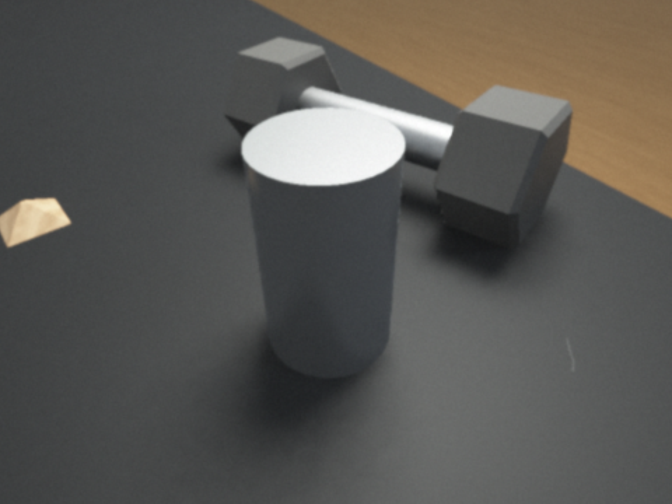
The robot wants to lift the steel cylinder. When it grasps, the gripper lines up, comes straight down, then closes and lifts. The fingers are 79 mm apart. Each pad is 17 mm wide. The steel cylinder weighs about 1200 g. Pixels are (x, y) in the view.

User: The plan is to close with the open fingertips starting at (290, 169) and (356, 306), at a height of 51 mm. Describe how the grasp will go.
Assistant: It's held firmly, and lifts cleanly.
